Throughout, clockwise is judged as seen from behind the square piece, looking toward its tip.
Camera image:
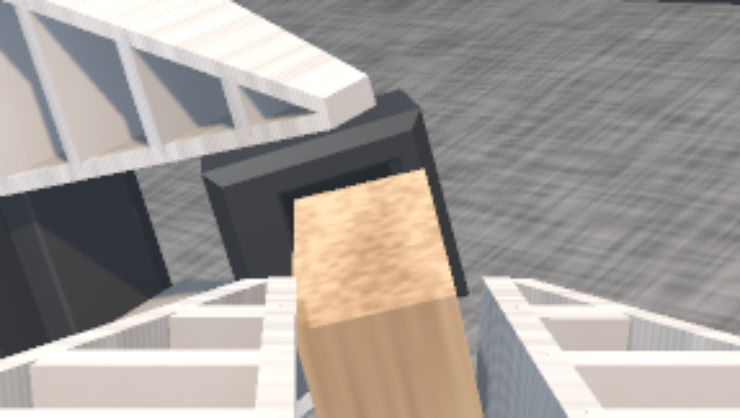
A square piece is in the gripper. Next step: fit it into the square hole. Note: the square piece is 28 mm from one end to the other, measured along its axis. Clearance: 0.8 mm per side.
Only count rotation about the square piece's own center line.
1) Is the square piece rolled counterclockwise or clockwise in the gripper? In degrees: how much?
counterclockwise, 14°
